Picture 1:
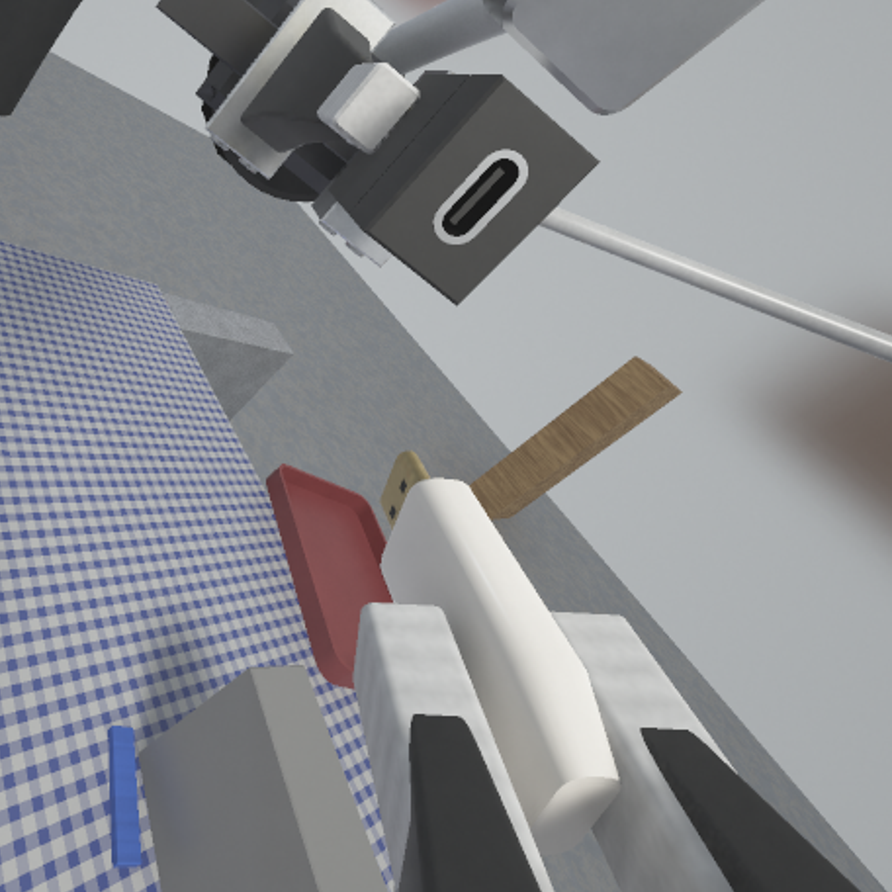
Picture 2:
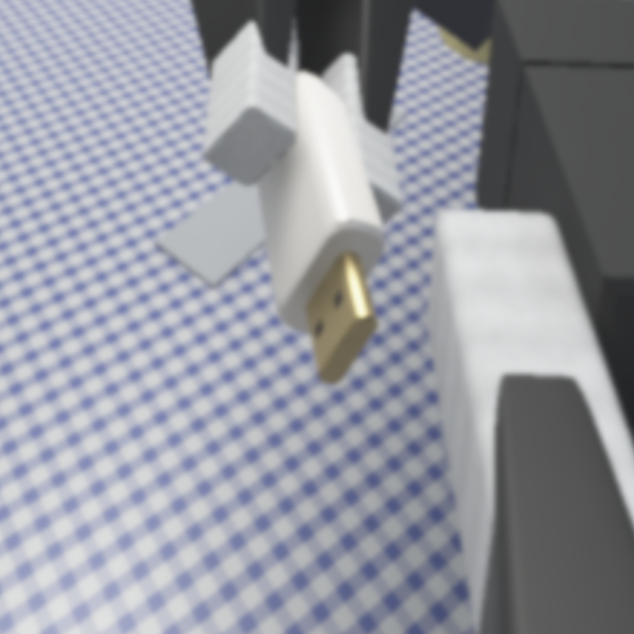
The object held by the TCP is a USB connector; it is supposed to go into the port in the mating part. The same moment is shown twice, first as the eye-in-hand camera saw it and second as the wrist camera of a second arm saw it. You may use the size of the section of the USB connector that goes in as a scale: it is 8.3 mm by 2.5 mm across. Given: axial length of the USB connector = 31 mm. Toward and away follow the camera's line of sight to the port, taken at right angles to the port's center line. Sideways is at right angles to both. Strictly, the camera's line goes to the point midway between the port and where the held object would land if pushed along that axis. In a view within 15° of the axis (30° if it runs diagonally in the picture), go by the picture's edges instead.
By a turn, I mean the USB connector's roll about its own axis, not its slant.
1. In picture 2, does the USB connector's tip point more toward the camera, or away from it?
toward
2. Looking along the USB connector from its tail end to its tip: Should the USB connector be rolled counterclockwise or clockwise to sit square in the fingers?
counterclockwise
